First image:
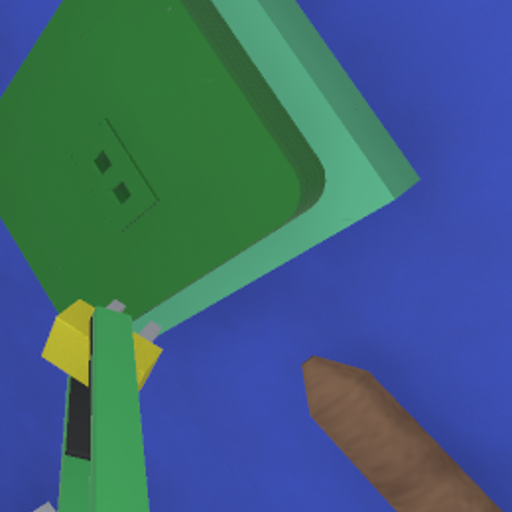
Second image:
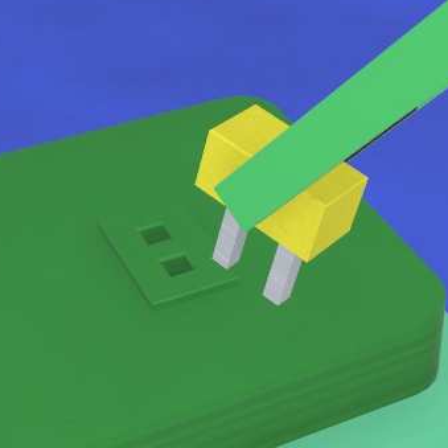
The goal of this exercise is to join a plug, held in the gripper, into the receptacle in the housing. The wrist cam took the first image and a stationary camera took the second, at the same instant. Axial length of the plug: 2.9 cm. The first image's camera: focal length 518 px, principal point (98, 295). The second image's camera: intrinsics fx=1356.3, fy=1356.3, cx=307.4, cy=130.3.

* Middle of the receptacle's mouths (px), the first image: (110, 178)
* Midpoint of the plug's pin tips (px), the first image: (135, 317)
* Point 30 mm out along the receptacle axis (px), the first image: (46, 193)
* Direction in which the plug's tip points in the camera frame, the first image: [0.44, -0.35, 0.83]
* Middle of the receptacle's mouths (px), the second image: (166, 247)
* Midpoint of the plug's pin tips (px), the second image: (250, 277)
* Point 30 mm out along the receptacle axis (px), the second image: (161, 131)
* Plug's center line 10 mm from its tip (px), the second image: (263, 236)
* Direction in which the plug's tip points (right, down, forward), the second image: [-0.25, 0.79, 0.57]
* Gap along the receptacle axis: 0.024 m
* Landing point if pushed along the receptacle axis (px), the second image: (250, 375)
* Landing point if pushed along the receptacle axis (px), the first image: (179, 292)
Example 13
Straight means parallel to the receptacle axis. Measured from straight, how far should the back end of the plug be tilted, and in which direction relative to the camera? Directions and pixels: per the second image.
4°, away from the camera
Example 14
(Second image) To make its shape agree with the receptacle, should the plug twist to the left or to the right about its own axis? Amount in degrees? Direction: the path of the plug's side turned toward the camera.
Left, 26°
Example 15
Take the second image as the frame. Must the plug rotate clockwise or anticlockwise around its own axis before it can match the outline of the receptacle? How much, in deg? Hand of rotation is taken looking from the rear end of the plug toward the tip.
Clockwise, 26°
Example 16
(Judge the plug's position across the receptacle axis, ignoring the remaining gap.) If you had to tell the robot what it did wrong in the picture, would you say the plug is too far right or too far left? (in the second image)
I'd say it's too far right.
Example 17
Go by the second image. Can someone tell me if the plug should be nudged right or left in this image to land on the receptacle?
It should be nudged left.
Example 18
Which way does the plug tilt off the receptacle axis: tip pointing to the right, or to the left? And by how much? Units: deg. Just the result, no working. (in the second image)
Left, 13°
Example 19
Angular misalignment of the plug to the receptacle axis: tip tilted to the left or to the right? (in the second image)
Left
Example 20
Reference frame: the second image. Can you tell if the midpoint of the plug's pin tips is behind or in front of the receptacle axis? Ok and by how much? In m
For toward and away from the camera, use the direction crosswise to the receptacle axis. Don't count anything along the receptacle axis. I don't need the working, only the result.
In front, 0.040 m
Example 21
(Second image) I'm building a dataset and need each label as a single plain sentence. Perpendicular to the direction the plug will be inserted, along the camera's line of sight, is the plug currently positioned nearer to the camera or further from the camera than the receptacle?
It is positioned nearer to the camera.
